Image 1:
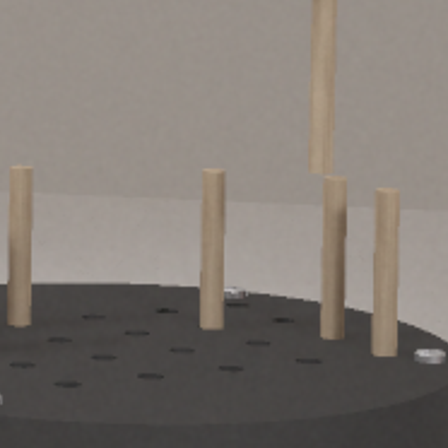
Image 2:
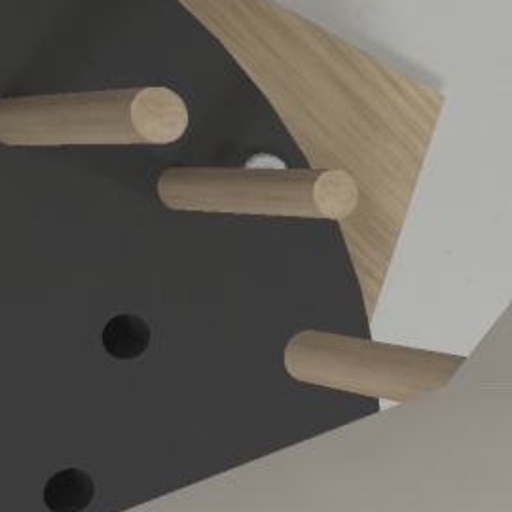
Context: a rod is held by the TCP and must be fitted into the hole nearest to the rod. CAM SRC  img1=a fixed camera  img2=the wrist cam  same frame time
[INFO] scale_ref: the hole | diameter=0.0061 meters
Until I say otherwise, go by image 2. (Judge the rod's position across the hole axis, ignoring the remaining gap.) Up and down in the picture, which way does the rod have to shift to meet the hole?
Down
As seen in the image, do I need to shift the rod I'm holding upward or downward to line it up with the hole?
downward
